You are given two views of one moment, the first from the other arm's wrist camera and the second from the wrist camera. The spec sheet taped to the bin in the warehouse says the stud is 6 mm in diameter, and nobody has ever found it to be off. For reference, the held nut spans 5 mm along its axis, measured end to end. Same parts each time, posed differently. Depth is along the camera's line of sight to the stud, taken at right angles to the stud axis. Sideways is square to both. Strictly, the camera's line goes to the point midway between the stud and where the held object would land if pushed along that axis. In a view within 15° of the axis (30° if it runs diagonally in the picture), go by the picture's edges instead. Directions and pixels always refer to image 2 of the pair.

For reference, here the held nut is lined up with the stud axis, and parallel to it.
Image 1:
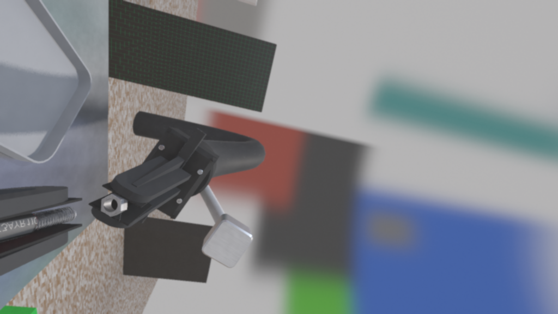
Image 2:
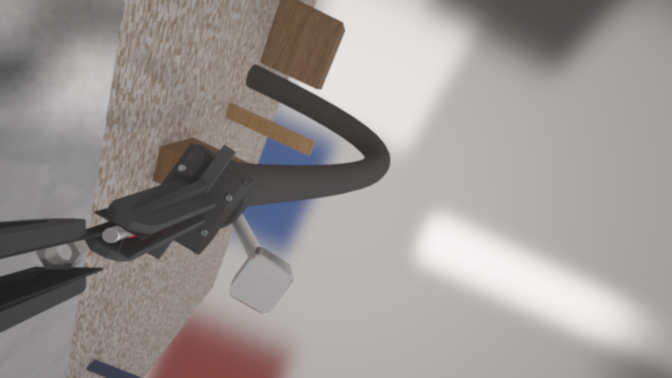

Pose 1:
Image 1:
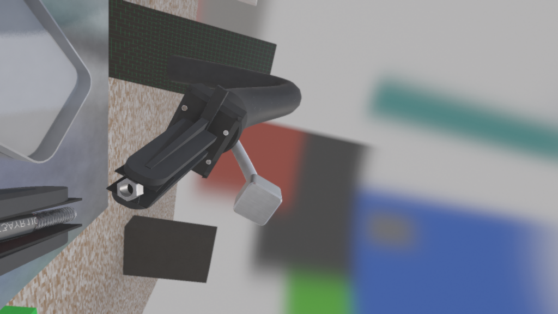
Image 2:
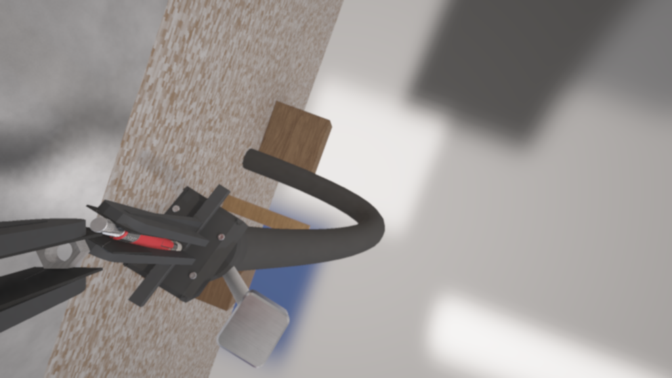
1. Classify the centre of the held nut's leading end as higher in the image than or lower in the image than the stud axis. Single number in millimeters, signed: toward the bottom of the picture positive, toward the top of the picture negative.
10.4
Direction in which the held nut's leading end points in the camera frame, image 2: [-0.24, 0.14, 0.96]

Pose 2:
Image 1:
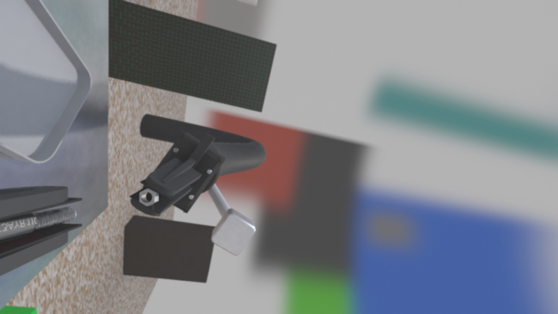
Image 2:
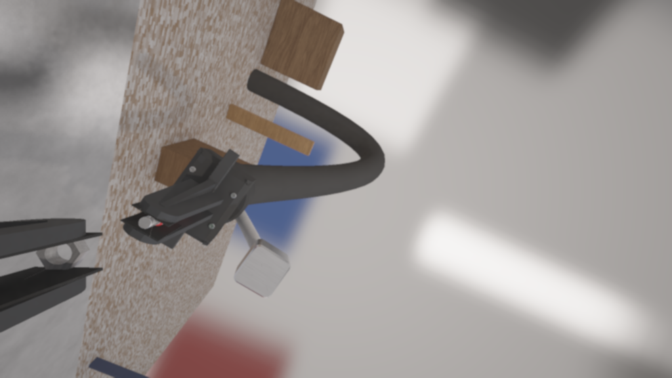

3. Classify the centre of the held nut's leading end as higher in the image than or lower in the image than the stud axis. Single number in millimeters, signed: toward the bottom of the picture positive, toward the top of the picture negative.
0.3

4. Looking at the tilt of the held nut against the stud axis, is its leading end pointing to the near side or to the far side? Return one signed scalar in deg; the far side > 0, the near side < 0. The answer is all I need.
0
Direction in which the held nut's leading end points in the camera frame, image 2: [-0.23, -0.03, 0.97]

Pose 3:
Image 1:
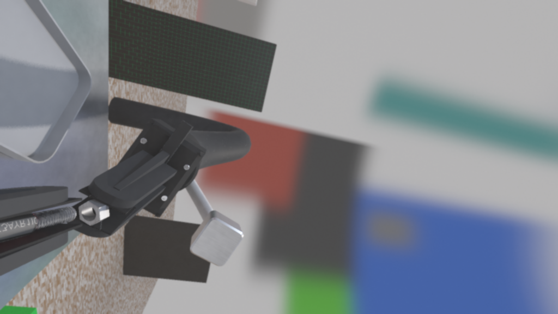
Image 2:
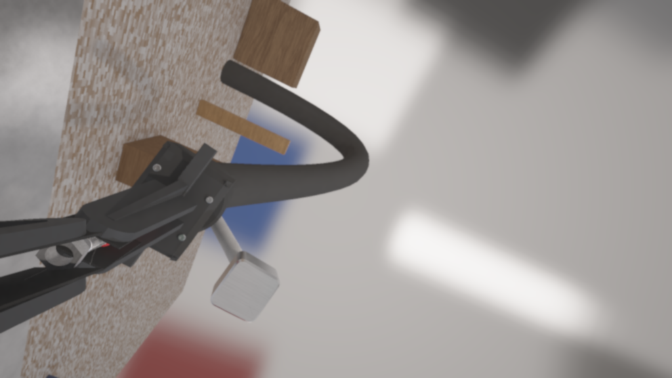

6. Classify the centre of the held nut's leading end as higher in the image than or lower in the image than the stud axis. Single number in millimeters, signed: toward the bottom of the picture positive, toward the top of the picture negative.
-0.7

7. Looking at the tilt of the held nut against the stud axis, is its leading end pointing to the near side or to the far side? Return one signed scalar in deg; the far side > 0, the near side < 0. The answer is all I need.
-5
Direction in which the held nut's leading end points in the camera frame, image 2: [-0.30, -0.24, 0.92]

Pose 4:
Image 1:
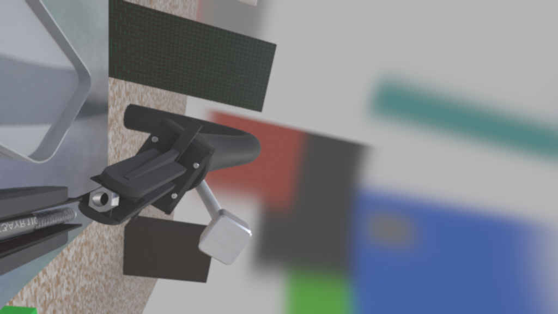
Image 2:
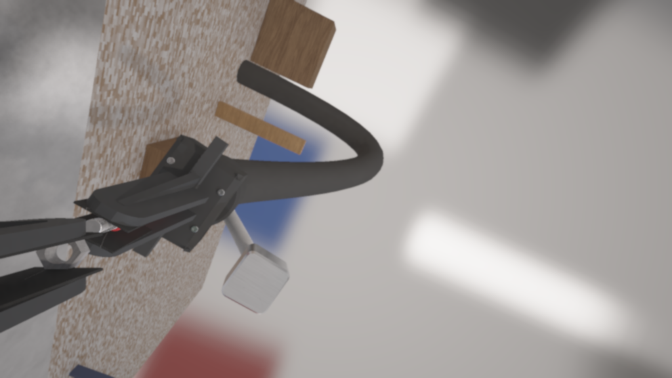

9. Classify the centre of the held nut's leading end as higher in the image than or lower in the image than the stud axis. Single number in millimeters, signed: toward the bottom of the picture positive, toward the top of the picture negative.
4.9

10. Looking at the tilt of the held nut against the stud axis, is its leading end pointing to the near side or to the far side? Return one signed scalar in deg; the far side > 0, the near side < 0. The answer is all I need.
3
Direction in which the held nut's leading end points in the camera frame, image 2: [-0.27, 0.10, 0.96]
